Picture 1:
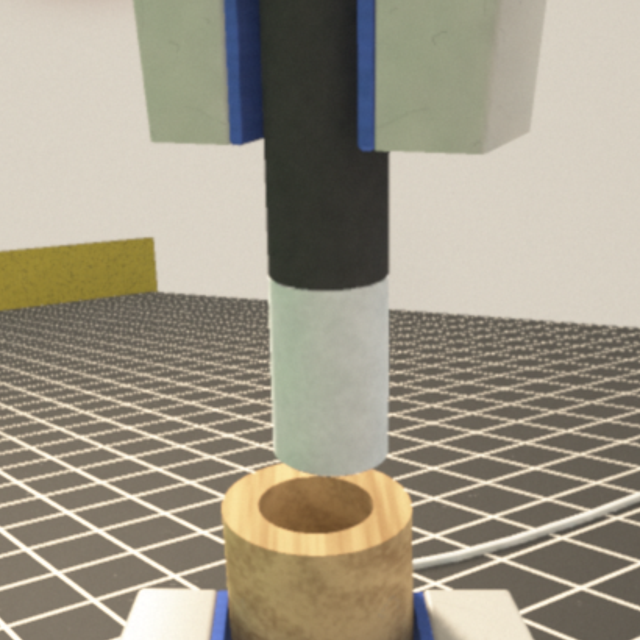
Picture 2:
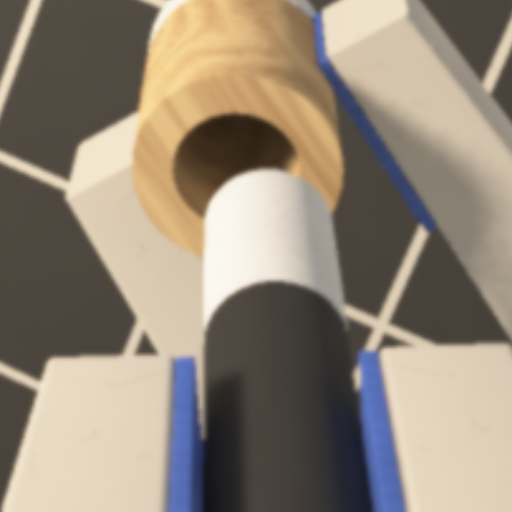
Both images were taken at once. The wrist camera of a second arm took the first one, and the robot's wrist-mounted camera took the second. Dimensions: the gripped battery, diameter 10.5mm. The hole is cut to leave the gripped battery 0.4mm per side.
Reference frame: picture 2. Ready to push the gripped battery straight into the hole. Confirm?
Not yet. Move the gripped battery 2.7 mm left and 1.4 mm to the near side. Then slide it straight in.

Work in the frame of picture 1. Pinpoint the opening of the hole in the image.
[315, 503]

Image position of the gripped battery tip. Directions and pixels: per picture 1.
[330, 452]

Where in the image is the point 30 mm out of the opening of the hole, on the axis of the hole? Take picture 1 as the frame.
[302, 202]

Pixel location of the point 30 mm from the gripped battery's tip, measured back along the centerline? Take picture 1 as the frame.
[326, 128]

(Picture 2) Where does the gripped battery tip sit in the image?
[268, 224]

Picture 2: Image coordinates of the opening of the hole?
[236, 171]

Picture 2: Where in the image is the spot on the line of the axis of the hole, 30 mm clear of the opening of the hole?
[232, 373]

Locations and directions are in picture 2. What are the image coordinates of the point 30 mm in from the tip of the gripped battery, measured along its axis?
[283, 454]

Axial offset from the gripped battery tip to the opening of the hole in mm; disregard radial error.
6.8 mm

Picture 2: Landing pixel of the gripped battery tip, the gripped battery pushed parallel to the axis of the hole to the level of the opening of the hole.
[267, 186]

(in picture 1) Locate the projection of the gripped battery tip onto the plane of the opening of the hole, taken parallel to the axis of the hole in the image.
[332, 517]

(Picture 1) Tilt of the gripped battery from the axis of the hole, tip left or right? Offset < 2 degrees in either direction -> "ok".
ok
